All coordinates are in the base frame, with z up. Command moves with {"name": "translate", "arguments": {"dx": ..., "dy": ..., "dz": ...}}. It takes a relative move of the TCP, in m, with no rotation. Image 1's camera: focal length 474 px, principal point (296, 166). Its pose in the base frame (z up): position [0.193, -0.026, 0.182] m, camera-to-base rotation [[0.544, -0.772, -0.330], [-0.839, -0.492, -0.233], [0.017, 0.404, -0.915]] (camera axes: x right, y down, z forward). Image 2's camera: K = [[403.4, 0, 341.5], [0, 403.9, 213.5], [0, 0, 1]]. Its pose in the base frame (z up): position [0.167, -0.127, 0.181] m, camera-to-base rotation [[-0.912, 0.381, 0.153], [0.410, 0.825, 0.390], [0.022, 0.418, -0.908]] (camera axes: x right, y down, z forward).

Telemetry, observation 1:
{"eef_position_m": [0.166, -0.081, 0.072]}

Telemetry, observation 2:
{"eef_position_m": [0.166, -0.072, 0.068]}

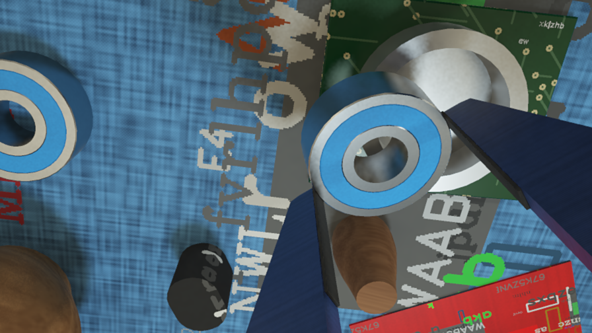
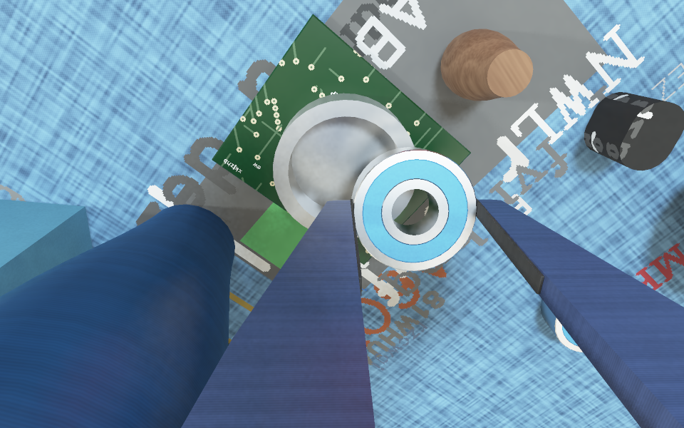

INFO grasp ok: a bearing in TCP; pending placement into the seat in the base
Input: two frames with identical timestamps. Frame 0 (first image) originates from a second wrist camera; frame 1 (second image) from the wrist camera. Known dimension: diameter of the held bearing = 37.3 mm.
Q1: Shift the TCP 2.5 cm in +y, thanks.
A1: {"name": "translate", "arguments": {"dx": 0.000, "dy": 0.025, "dz": 0.000}}

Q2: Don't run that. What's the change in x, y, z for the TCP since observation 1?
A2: [0.000, 0.009, -0.004]
